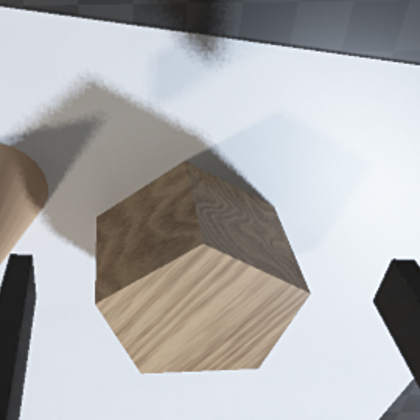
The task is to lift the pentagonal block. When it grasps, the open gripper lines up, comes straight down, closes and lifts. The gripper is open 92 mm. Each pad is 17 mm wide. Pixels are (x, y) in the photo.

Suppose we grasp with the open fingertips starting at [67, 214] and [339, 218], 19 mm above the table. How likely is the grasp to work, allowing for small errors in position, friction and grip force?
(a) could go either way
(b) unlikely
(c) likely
b
